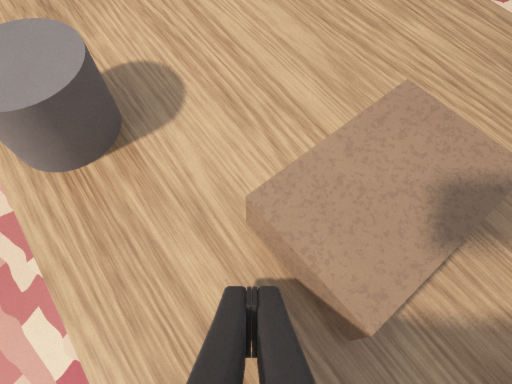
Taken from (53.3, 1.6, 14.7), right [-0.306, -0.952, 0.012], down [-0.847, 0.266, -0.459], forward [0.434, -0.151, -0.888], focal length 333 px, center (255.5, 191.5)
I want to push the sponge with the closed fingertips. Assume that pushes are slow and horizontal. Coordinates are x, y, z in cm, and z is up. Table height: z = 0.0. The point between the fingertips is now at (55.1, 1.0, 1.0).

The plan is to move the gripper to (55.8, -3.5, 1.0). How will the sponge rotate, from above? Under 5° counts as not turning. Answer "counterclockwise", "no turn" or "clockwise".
counterclockwise

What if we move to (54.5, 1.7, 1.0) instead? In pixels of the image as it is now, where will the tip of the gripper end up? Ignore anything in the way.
(239, 331)

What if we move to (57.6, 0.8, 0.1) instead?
(239, 255)

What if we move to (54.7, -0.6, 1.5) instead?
(296, 304)

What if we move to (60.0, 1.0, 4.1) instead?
(212, 167)
